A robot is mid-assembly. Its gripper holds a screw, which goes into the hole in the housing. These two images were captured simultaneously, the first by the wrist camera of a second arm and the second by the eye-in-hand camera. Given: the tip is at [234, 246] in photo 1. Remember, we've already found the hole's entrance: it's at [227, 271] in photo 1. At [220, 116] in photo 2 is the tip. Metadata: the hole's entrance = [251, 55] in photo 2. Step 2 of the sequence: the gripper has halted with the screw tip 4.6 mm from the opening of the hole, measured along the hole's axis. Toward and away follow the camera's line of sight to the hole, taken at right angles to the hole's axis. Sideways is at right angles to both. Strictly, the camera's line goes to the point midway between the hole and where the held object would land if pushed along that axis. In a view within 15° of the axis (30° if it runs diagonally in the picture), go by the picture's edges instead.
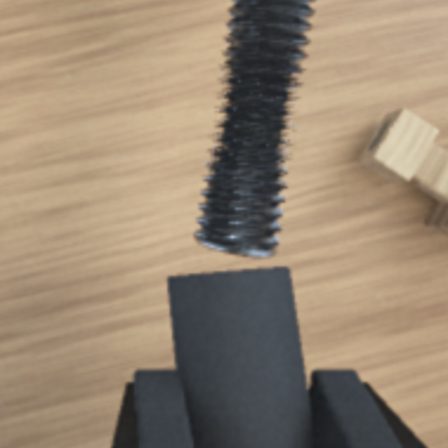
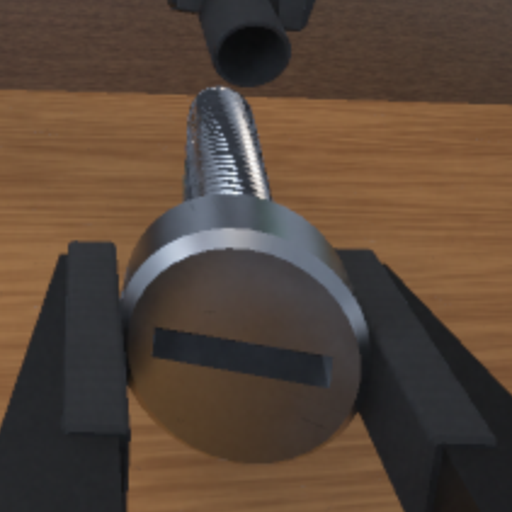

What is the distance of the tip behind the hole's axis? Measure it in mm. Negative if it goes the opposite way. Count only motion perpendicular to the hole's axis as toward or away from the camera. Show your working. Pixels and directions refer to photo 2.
Photo 2: tip at [220, 116], hole at [251, 55]
Photo 1: tip at [234, 246], hole at [227, 271]
Let g be the gap along the axis, d the offset away from photo 2's camera, and s the offset to the right in photo 2
s ≈ -12.1 mm
In photo 2 it looks 11.3 mm out along the axis: 0.57 g + 0.82 d + 0.05 s = 11.3
In photo 1 it looks 4.3 mm out along the axis: 1.0 g - 0.01 d + 0.01 s = 4.3
Solving: g = 4.5 mm, d = 11.4 mm
Answer: 11.4
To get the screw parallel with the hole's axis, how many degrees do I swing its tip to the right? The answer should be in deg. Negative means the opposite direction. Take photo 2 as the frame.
-2
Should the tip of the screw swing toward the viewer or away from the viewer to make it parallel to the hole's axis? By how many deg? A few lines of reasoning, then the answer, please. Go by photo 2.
If it were straight, the screw would be seen about 39° from end-on
It's seen about 18° from end-on
Its rear end leans 39 - 18 = 21° toward the viewer, so its tip points away from the viewer
Answer: toward, 21°
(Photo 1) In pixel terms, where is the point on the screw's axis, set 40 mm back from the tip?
[267, 31]
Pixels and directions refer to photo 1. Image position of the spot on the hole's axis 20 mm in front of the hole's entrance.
[212, 149]
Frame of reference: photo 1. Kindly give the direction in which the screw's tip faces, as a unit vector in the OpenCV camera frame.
[-0.14, 0.99, 0.04]
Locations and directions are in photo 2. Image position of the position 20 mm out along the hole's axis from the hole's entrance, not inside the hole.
[272, 105]
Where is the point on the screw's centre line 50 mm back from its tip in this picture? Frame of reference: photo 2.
[227, 207]
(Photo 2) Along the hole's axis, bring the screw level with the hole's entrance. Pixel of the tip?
[216, 104]
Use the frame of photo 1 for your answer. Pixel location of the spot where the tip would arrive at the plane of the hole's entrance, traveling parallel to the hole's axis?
[237, 272]
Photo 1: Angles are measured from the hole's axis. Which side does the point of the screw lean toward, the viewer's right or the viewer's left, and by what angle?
The viewer's left, 16°
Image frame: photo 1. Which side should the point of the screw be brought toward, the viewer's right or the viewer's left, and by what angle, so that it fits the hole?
The viewer's right, 16°
